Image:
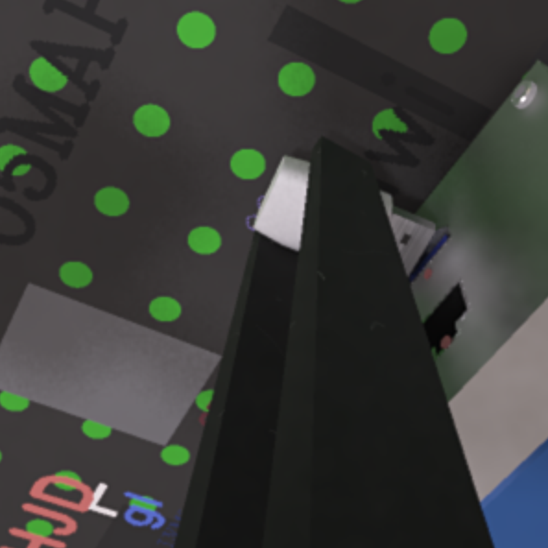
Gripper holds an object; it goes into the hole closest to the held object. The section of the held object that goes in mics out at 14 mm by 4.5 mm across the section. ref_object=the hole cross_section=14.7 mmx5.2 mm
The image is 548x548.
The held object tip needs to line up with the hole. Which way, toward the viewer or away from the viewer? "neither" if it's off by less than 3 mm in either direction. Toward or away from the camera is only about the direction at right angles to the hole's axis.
neither
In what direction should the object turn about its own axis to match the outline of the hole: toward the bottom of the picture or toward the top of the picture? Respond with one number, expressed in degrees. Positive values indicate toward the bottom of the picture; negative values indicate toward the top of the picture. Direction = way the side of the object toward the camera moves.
-2
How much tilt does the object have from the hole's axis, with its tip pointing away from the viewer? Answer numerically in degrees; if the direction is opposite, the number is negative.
-10
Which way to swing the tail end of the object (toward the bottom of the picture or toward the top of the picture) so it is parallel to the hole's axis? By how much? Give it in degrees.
up, 5°
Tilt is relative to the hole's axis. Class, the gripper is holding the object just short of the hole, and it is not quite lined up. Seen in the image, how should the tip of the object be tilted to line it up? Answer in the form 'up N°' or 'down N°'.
down 5°
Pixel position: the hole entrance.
(424, 256)
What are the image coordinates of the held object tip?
(418, 253)
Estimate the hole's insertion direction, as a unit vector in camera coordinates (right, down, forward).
[0.85, 0.45, 0.27]
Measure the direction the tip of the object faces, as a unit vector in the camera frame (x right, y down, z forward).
[0.92, 0.38, 0.11]
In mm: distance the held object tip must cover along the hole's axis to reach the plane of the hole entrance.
1.2 mm
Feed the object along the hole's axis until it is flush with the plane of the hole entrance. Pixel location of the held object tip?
(424, 256)
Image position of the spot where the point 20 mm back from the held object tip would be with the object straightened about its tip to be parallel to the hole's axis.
(328, 206)
